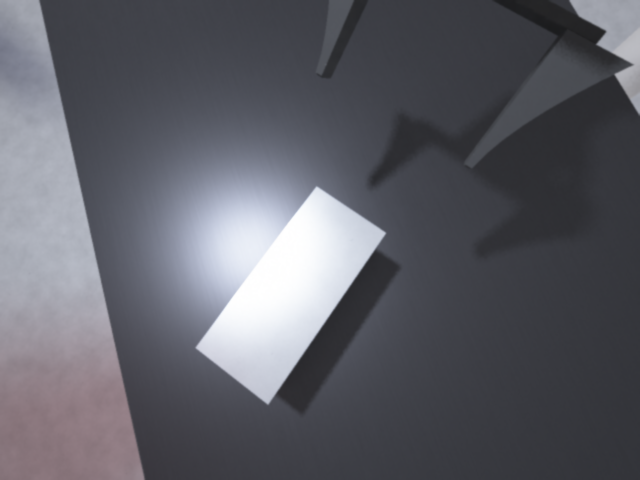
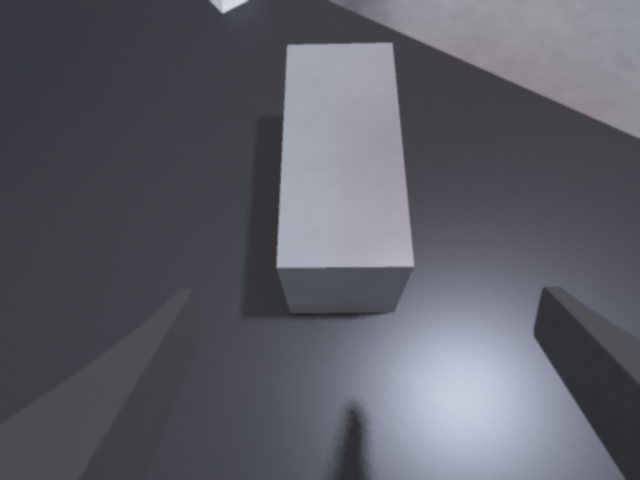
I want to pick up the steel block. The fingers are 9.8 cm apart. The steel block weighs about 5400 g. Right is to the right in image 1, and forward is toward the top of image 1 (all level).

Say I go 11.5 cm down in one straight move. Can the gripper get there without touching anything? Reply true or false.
true
